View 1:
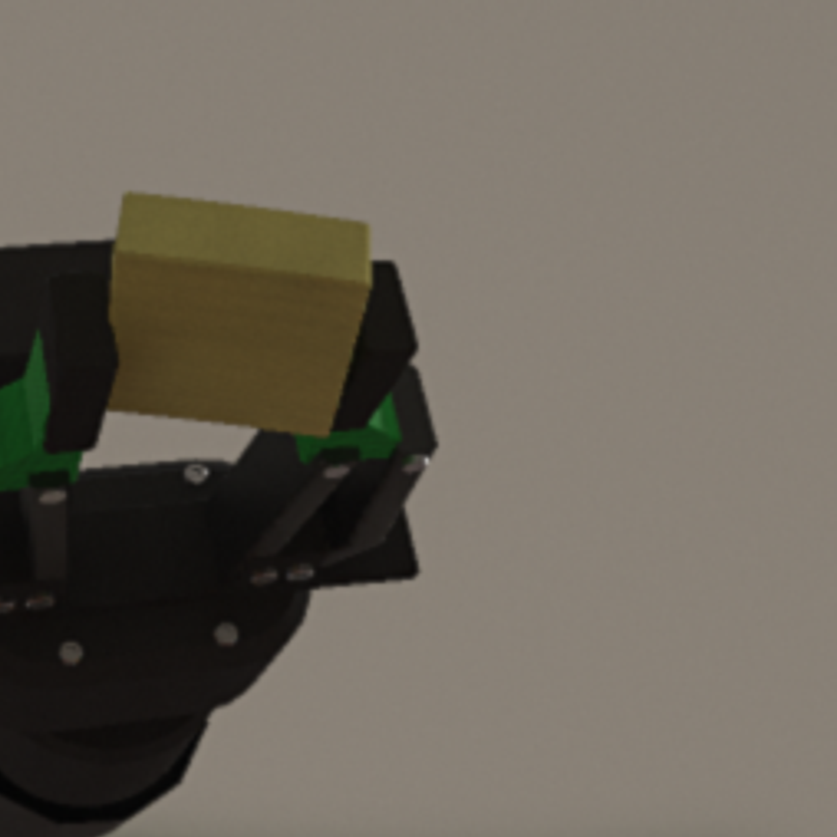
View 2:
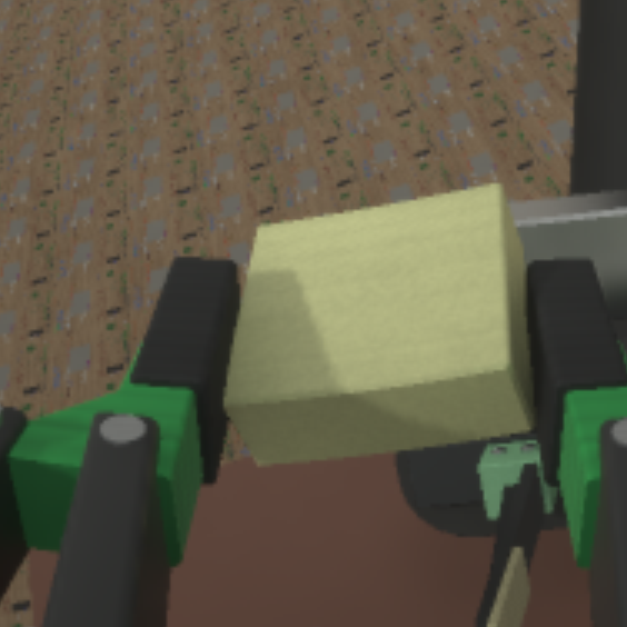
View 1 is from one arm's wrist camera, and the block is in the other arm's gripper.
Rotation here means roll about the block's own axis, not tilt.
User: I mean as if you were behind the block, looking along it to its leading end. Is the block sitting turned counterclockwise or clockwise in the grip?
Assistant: counterclockwise
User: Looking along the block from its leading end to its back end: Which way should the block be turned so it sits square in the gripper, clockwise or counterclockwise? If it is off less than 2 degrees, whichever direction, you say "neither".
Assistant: counterclockwise
